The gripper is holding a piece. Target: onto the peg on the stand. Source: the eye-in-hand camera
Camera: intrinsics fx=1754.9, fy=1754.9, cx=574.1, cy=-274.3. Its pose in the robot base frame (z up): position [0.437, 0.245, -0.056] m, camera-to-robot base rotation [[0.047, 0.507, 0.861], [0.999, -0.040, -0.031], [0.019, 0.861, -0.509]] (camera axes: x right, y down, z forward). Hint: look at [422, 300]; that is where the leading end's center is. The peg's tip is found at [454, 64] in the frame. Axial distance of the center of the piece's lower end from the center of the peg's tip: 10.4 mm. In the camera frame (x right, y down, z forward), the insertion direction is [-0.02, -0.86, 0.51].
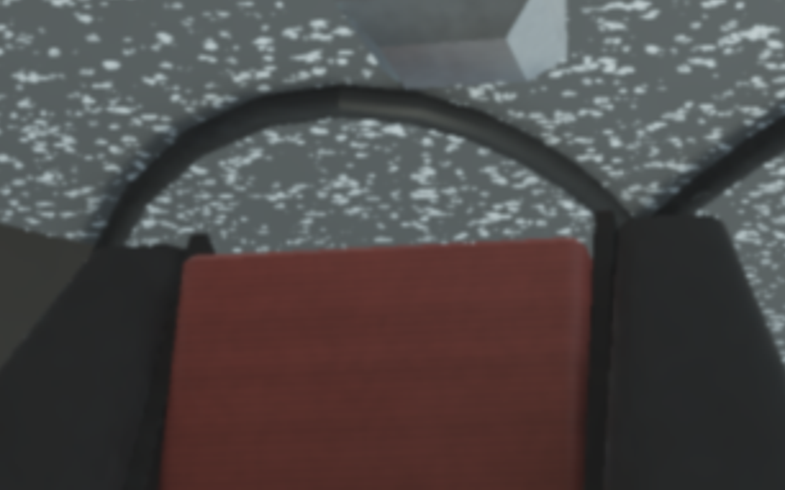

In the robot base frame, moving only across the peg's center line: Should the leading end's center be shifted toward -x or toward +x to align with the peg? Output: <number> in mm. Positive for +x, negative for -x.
-9.8
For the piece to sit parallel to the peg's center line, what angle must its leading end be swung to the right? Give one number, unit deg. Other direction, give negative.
-1
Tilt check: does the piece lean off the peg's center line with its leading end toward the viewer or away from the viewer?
away
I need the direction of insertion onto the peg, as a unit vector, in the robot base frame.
[0.00, 0.00, -1.00]
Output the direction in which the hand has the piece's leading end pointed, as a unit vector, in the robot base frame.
[0.05, 0.01, -1.00]
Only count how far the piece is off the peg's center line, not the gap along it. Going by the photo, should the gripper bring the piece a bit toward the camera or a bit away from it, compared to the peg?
A bit toward the camera, 10.1 mm.
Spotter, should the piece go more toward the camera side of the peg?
Yes
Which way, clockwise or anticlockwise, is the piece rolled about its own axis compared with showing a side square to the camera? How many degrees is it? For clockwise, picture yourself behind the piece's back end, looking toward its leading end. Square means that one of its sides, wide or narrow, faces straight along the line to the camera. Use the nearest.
anticlockwise, 13°
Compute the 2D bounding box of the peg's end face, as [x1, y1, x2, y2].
[378, 38, 527, 89]
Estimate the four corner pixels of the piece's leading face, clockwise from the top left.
[178, 254], [583, 234], [630, 340], [290, 354]
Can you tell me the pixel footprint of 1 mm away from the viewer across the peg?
6.2
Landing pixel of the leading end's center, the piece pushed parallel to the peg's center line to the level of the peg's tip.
[426, 122]
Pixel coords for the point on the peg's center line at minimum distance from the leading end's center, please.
[451, 256]
